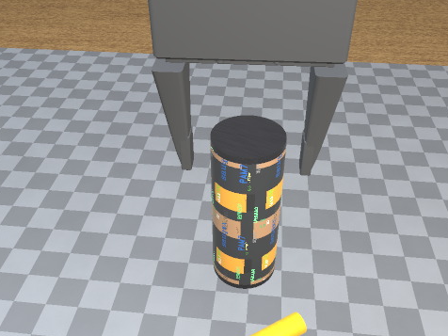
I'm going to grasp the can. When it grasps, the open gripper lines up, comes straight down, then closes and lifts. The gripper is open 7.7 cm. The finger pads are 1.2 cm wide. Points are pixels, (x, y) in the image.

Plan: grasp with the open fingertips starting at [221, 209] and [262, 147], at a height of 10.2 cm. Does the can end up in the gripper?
Yes
